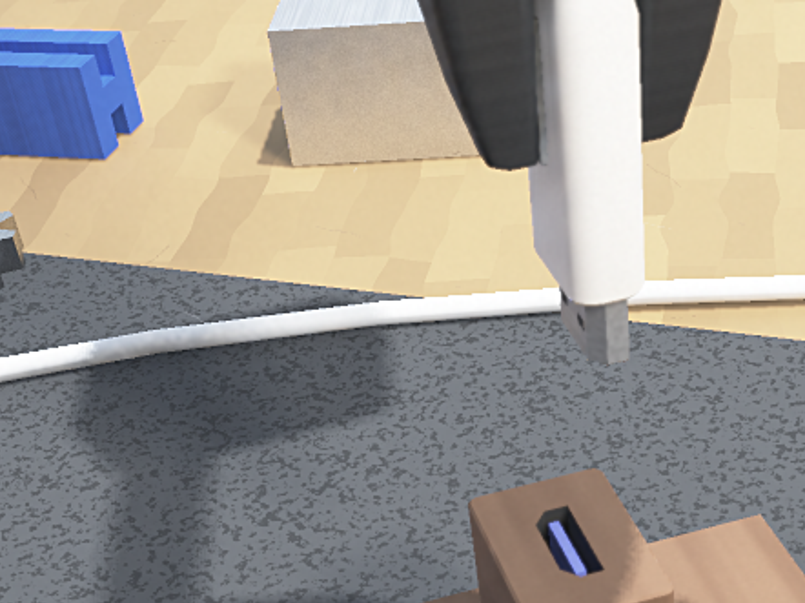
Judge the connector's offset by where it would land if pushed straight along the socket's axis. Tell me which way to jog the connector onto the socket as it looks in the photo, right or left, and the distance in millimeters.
Left, 4.8 millimeters
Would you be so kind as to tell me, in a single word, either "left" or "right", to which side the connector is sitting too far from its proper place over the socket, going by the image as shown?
right
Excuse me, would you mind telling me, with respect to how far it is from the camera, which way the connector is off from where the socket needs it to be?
Too far from the camera
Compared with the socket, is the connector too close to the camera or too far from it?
Too far
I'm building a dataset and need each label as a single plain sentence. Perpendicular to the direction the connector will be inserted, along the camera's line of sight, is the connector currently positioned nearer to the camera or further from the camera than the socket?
It is positioned further from the camera.
